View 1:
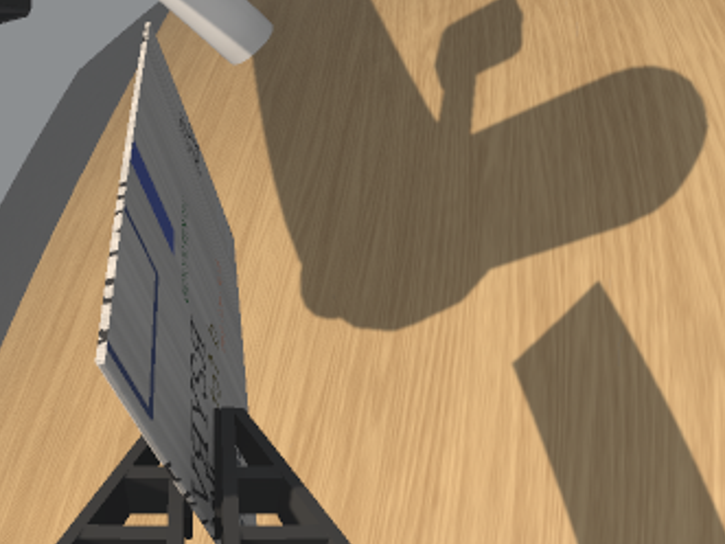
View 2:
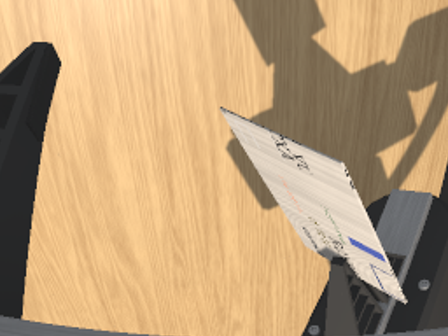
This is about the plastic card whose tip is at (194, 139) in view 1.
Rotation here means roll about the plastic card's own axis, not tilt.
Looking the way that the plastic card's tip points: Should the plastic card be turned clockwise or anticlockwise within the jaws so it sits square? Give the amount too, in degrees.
18.0° clockwise

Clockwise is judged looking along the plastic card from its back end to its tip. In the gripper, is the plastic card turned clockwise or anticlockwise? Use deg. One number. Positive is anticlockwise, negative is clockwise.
+18.0

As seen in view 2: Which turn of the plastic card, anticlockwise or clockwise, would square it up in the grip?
Anticlockwise

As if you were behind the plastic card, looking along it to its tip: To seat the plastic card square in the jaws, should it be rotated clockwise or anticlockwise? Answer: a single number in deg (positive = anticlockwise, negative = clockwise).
-18.0
